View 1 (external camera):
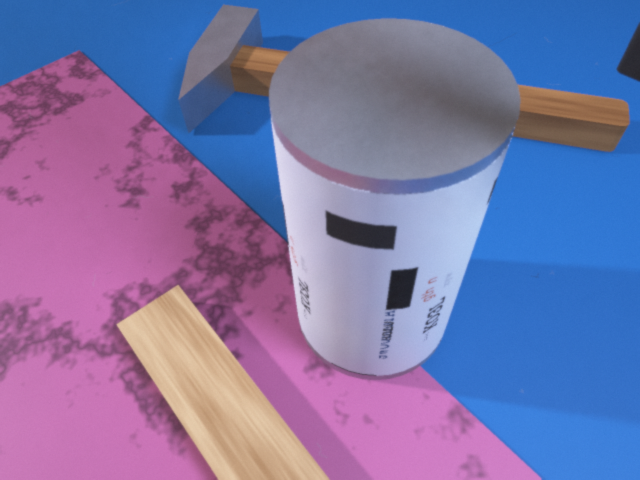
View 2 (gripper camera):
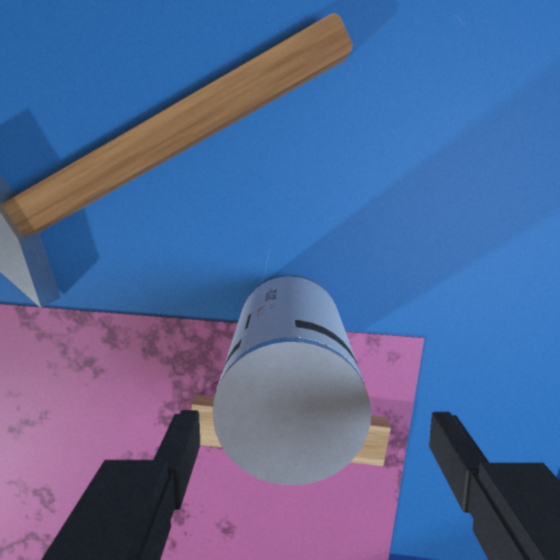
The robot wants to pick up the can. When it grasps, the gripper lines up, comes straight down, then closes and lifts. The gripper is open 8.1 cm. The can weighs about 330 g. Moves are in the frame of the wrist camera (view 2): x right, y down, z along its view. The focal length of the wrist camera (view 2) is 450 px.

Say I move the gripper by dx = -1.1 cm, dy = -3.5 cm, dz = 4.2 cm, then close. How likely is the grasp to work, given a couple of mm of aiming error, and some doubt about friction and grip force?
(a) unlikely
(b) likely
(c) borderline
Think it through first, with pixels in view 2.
Open fingertips: (193, 319) and (374, 320)
Their height above the table: 10.0 cm
Way in: clear.
The fingers overlap it by 2.2 cm from their tips.
They meet a corner or a slope.
That's too steep for friction to hold.
Answer: a

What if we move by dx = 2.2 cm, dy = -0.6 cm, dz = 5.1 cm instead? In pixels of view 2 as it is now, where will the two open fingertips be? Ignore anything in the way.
(265, 378) and (439, 379)

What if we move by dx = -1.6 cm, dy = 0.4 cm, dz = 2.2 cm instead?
(170, 419) and (371, 420)
